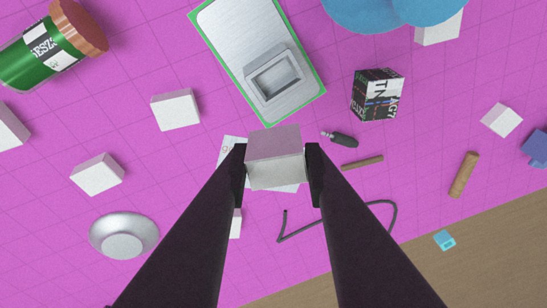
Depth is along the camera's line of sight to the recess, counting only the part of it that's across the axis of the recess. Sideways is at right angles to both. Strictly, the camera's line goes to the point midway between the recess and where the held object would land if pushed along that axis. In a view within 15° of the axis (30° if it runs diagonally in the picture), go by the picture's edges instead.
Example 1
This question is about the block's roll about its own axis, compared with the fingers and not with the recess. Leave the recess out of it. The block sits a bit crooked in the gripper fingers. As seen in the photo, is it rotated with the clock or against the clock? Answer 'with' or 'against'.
against
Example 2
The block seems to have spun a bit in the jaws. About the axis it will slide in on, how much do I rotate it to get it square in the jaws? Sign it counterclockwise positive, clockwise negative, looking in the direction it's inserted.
-10°
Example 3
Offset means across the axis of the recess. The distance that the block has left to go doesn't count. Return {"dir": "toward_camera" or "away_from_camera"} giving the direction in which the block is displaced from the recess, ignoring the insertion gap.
{"dir": "away_from_camera"}
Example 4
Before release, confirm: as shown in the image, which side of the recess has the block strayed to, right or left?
Left
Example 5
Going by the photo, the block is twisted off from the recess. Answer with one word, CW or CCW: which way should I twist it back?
CCW
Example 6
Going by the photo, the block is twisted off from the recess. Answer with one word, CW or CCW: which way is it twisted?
CW
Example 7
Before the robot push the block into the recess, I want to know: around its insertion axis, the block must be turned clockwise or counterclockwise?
Counterclockwise
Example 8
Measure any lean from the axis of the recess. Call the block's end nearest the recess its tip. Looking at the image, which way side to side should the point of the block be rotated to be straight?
Left
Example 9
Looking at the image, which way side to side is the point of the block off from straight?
Right
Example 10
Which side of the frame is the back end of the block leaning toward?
Left
